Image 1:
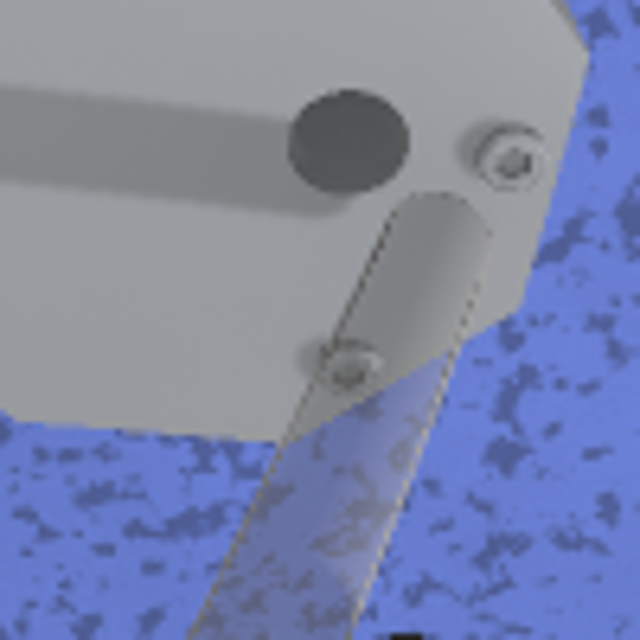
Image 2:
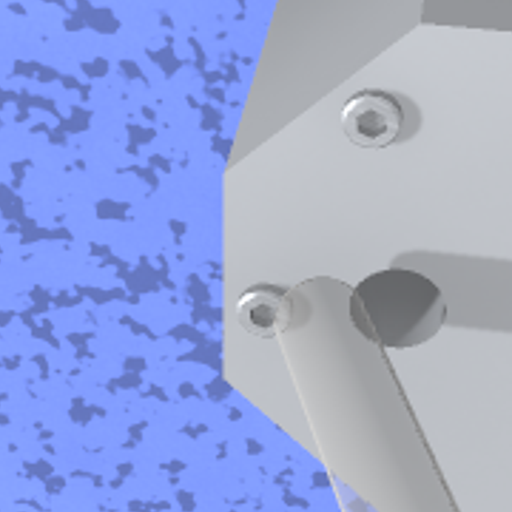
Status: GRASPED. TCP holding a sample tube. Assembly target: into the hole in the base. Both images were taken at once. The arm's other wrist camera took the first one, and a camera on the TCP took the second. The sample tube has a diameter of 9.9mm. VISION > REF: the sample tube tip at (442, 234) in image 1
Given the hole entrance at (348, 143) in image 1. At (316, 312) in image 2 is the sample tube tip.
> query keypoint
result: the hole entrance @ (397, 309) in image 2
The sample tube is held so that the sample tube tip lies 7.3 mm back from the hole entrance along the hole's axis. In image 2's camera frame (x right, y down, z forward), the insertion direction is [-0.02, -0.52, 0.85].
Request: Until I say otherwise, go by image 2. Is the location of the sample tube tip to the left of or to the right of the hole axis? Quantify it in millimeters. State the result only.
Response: 8.8 mm left
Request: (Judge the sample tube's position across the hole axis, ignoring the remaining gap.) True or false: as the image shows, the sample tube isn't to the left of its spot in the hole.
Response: False
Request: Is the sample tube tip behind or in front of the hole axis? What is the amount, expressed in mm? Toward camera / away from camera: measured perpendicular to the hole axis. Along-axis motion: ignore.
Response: 3.5 mm in front
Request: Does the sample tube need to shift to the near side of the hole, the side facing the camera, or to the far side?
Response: far
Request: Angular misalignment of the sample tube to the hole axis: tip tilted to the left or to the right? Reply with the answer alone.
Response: left
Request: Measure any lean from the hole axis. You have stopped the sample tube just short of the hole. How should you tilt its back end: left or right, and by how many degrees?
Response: Left, 19°
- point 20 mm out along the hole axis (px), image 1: (367, 268)
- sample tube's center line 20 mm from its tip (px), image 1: (387, 363)
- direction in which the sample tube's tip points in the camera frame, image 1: [0.33, -0.67, 0.67]
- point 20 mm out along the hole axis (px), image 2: (385, 422)
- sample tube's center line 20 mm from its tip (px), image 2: (363, 423)
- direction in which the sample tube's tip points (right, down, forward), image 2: [-0.35, -0.49, 0.80]
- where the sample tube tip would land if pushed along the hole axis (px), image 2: (323, 274)
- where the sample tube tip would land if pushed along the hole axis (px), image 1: (432, 191)
